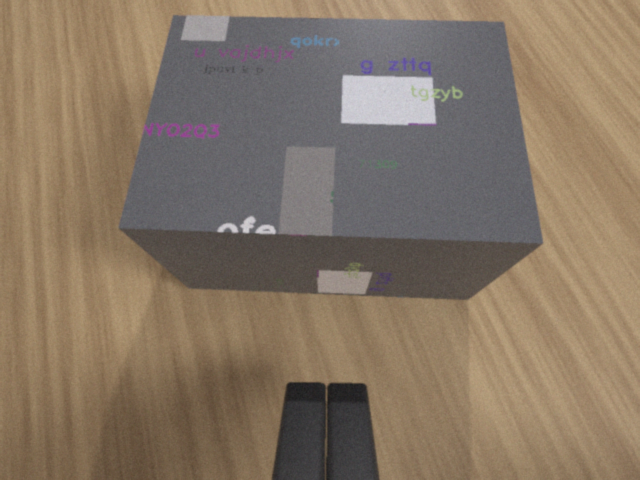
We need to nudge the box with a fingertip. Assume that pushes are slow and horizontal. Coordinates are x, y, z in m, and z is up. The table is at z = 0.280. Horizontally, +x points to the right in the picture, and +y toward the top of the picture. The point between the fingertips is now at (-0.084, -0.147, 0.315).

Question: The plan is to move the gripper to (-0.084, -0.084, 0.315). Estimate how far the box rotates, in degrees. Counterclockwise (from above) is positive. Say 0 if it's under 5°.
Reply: 0

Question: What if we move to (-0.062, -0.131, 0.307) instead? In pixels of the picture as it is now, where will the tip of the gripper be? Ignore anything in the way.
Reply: (388, 348)

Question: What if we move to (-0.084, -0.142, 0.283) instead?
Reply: (326, 383)
